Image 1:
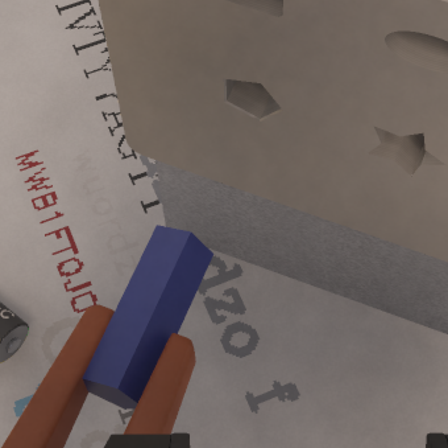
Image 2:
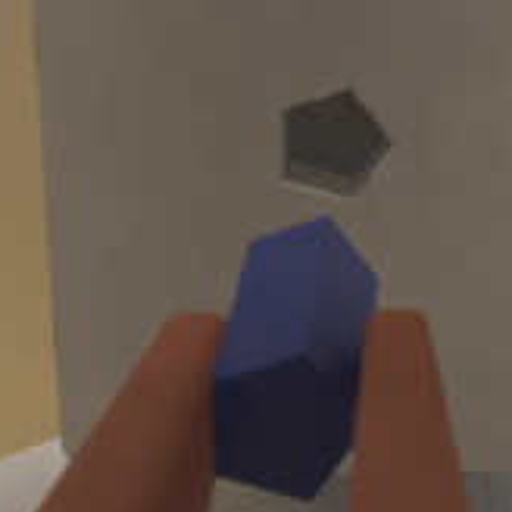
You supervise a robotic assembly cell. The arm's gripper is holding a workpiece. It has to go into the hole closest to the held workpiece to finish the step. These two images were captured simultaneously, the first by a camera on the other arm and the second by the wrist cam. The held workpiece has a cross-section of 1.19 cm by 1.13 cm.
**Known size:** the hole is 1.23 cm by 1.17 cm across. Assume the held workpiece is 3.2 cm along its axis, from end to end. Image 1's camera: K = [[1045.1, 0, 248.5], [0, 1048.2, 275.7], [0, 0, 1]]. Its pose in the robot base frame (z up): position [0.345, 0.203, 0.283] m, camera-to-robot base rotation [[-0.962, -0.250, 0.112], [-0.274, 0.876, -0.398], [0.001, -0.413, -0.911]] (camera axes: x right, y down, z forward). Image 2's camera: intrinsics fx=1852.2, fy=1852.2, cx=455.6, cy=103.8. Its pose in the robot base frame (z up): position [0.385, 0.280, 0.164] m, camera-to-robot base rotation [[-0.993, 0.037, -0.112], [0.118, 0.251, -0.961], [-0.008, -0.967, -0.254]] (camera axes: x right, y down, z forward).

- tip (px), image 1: [183, 242]
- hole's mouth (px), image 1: [250, 99]
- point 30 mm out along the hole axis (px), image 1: [190, 226]
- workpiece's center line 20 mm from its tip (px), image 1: [139, 336]
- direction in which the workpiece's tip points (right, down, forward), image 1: [0.37, -0.85, 0.38]
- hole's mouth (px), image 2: [332, 146]
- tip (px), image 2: [307, 278]
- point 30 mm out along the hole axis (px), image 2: [317, 237]
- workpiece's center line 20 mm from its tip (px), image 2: [292, 365]
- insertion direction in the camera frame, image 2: [-0.02, -0.25, 0.97]
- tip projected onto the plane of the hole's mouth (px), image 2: [325, 173]
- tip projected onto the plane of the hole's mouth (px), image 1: [246, 107]

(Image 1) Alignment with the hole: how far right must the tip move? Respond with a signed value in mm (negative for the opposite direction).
0.0

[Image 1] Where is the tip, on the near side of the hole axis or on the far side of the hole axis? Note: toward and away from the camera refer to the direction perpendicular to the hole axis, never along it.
far side
